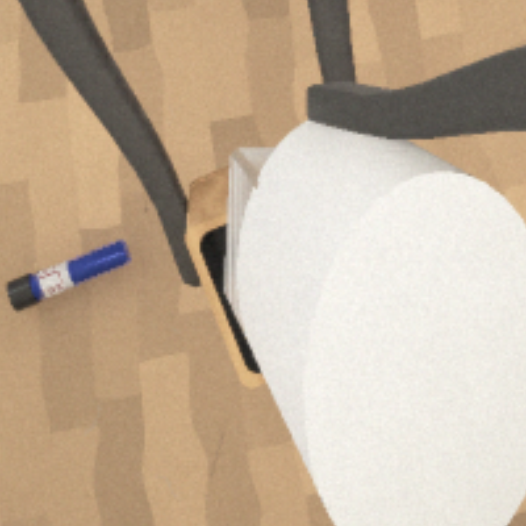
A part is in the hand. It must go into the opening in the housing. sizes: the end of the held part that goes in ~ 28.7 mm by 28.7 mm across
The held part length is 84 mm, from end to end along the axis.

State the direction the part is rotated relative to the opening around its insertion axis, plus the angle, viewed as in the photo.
clockwise, 23°

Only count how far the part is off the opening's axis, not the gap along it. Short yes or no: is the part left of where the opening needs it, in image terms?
No

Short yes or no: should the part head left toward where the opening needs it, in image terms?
Yes

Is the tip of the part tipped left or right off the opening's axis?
Left

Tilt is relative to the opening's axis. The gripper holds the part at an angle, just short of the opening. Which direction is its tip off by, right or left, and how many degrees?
Left, 8 degrees

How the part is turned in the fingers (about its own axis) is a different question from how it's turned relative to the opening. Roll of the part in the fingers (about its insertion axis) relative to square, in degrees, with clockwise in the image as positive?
6°

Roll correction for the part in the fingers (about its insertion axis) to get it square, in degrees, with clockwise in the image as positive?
-6°

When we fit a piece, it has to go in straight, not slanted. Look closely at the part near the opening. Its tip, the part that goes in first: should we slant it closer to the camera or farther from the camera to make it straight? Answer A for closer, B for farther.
A

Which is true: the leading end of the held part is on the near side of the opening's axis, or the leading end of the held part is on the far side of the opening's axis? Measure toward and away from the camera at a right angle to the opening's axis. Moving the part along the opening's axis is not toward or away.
Near side

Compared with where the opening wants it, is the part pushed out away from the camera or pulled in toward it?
Pulled in
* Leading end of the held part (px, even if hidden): (299, 220)
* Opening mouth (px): (297, 278)
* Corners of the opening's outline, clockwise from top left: (194, 236), (344, 176), (397, 318), (250, 379)
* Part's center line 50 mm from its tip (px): (365, 295)
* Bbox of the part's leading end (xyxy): [226, 149, 370, 293]
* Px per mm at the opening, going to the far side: 4.9
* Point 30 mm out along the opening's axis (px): (309, 342)
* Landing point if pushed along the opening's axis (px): (298, 214)
